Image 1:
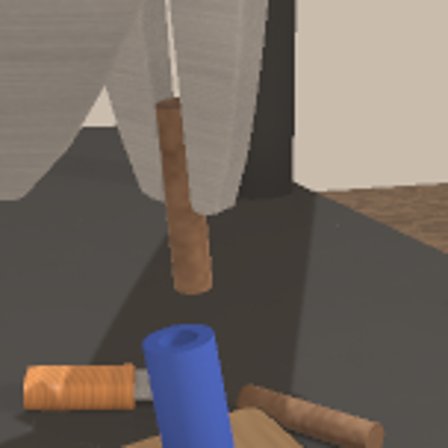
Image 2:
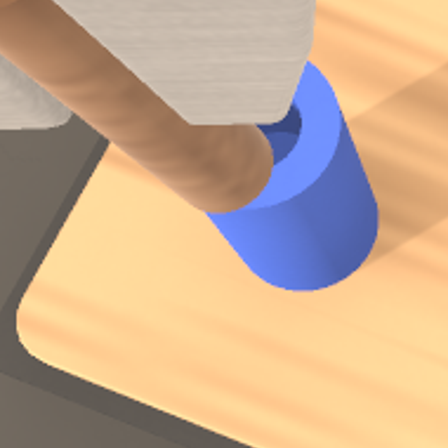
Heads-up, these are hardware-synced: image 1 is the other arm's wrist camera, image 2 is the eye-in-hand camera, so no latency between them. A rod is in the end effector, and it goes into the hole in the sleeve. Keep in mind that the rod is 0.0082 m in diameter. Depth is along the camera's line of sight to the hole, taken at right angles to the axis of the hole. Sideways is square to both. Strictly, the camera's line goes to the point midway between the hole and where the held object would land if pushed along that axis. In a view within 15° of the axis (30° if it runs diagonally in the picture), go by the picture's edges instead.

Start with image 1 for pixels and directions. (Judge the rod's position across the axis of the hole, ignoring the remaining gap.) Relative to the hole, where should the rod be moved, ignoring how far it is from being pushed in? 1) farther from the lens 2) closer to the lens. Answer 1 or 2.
2

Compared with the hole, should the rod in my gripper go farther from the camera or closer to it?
It should go closer to the camera.

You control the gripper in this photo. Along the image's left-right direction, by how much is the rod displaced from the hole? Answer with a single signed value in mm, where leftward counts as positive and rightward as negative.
-5.3 mm

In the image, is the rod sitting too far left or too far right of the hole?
Right

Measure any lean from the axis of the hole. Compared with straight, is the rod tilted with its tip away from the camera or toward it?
It's tilted with its tip away from the camera.

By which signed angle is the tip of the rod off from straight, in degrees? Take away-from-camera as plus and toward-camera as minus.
+7°

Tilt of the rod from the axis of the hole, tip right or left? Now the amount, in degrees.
4° left
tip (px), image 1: x=193, y=285
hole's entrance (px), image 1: x=178, y=338
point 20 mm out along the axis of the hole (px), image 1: x=161, y=250
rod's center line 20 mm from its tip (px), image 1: x=184, y=199
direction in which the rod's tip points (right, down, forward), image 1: [0.10, 0.92, 0.37]
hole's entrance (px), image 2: x=251, y=125
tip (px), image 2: x=223, y=165
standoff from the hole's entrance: 0.0097 m
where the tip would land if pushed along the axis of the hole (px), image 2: x=245, y=197
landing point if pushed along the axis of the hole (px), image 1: x=200, y=327

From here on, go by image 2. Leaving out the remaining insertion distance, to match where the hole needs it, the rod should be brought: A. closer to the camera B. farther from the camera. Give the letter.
B

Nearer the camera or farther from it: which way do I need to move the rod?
Farther from it.
